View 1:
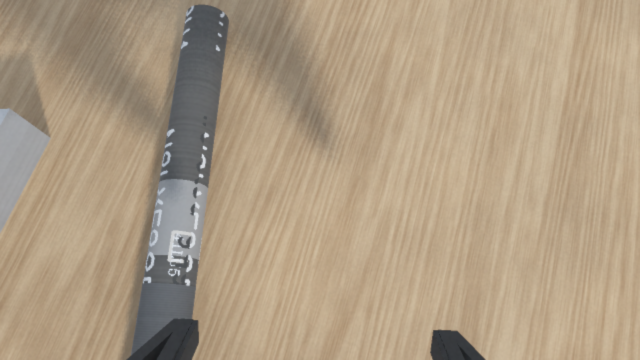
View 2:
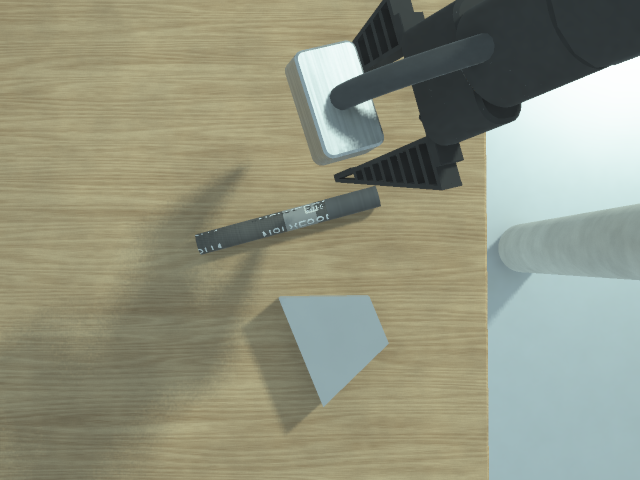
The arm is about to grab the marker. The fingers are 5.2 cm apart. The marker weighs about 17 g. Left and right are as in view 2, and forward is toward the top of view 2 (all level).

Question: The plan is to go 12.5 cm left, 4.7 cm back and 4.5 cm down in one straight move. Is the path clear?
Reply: No
